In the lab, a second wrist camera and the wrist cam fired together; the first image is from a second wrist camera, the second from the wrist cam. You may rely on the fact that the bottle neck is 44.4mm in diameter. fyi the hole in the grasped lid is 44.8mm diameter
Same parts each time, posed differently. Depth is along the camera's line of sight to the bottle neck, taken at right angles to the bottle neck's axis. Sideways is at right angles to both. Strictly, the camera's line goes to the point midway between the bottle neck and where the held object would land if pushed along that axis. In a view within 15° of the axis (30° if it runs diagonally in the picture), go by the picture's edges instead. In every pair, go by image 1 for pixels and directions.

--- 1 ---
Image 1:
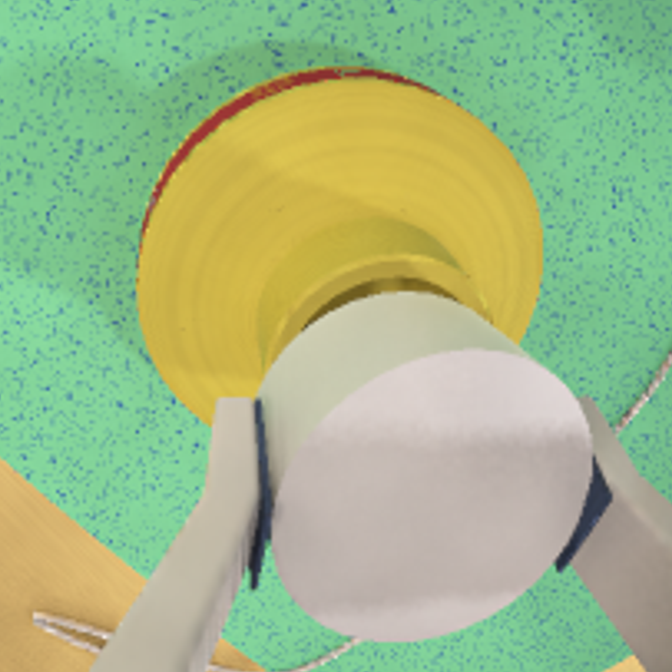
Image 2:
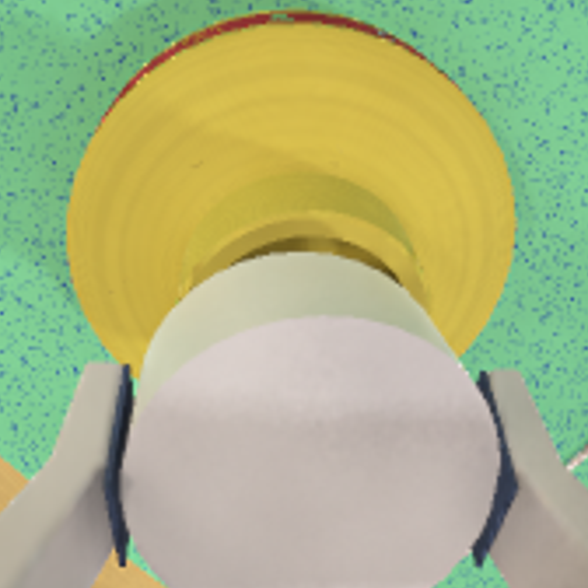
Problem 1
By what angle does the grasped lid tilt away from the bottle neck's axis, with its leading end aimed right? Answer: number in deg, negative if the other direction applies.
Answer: -6
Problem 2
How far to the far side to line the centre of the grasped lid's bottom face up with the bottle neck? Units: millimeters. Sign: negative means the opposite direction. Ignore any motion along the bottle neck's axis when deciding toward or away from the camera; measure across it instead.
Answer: -1
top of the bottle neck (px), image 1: (385, 366)
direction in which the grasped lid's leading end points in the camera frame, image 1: [-0.04, -0.30, 0.95]

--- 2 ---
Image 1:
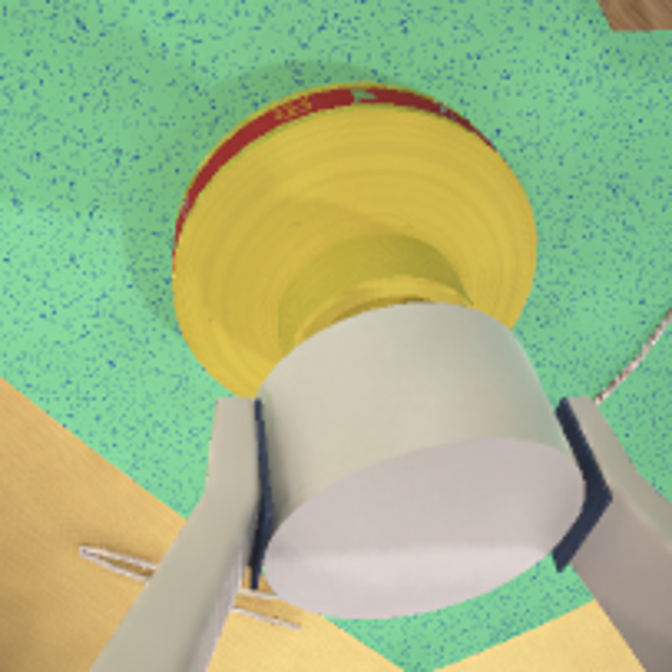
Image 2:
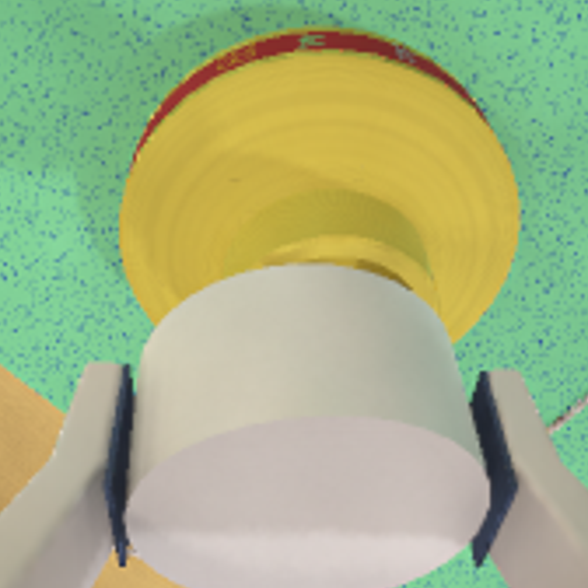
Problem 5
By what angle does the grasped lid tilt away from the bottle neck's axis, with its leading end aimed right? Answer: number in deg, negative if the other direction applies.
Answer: 0
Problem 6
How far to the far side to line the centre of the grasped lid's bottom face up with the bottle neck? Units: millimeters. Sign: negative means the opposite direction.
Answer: 19
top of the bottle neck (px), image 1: (387, 365)
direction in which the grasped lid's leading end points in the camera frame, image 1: [-0.03, -0.65, 0.76]

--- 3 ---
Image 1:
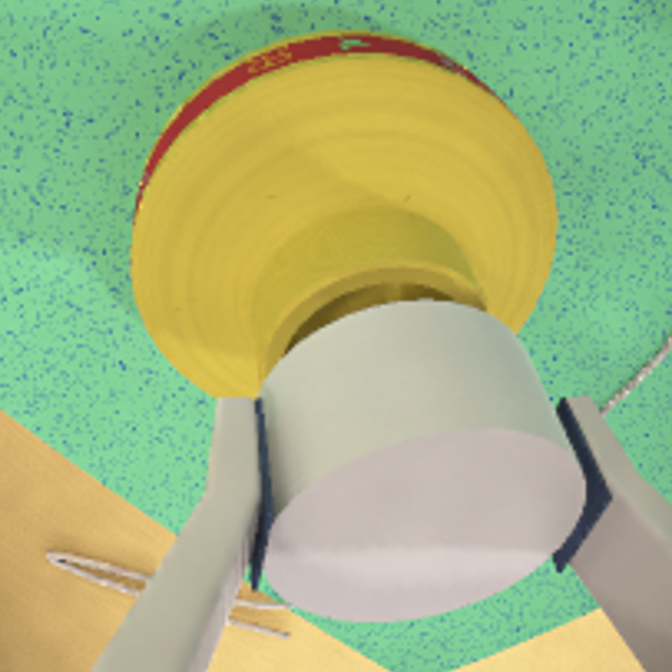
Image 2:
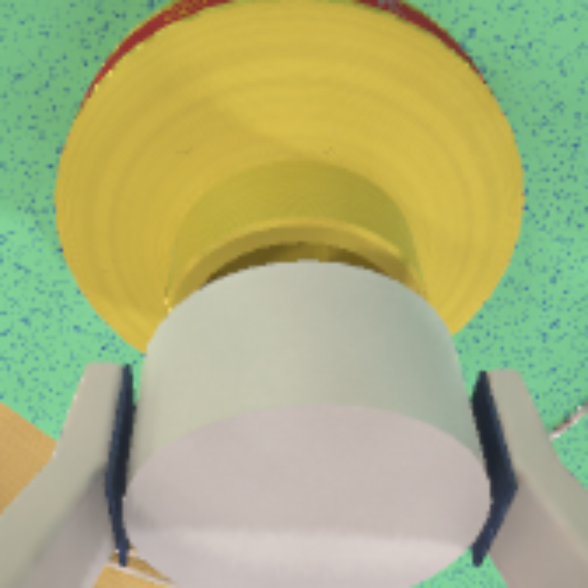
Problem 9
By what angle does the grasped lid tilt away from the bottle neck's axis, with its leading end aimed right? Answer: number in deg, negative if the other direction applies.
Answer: 0
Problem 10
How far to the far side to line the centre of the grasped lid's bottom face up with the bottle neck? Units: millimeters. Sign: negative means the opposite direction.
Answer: 0
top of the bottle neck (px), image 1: (381, 365)
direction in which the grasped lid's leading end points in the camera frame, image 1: [0.01, -0.61, 0.79]

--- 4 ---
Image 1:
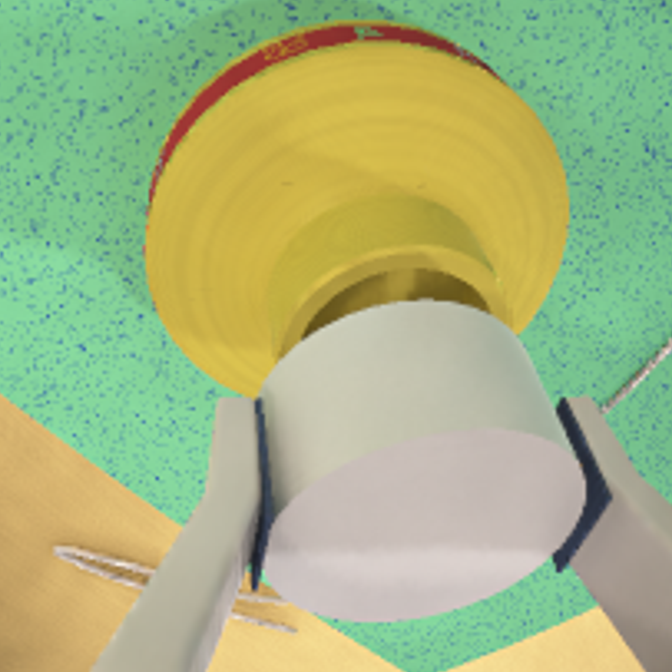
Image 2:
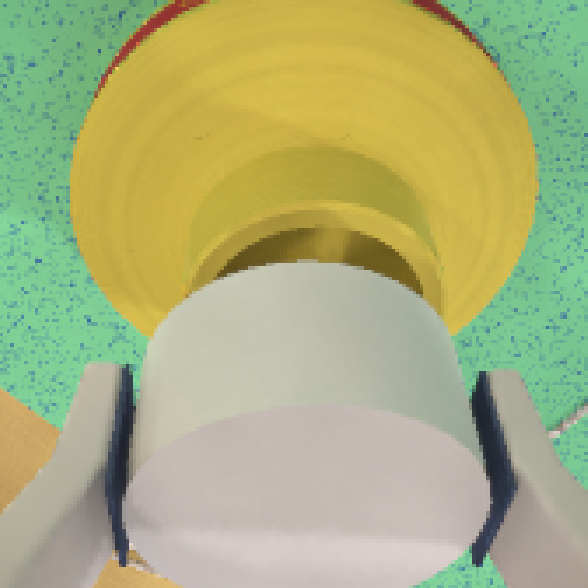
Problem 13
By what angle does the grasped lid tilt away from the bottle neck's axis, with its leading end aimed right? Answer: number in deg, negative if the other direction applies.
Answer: 0
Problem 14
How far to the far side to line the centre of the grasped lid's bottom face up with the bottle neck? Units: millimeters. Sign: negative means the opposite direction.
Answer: -1
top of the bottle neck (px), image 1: (397, 351)
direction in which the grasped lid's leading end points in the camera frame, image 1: [0.01, -0.61, 0.79]

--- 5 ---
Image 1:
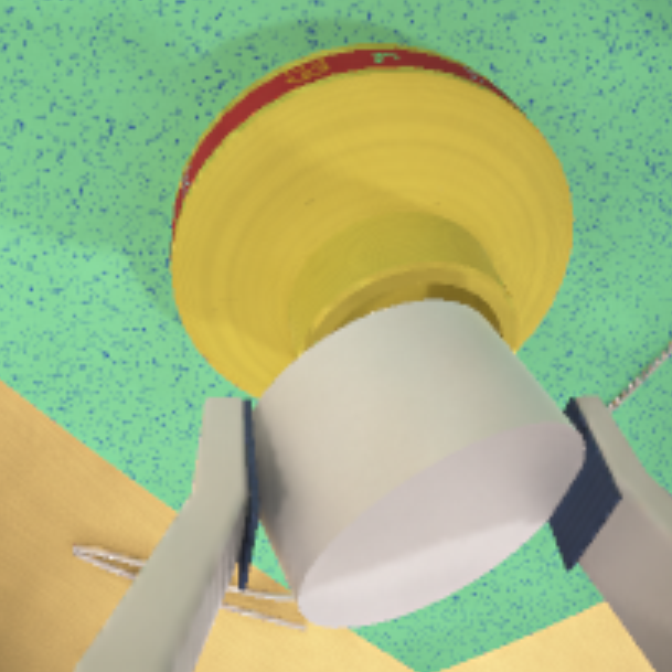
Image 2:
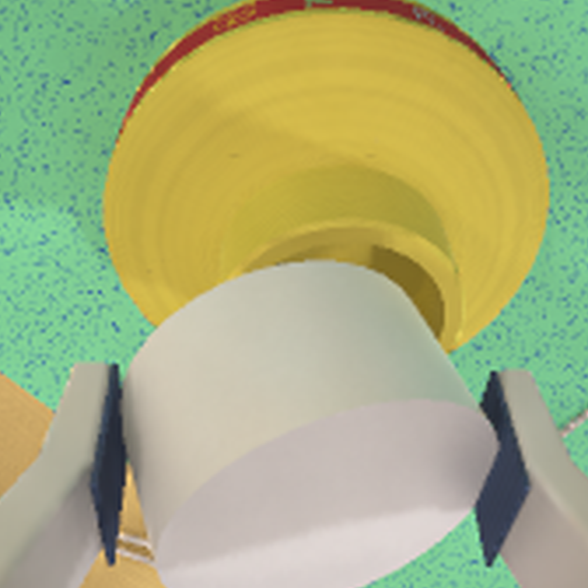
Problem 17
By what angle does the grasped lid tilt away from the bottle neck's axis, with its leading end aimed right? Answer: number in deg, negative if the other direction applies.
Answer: -15
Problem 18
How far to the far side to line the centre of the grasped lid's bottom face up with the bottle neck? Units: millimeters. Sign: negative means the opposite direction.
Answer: 9
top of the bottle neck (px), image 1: (412, 360)
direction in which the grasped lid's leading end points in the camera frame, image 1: [-0.29, -0.61, 0.73]
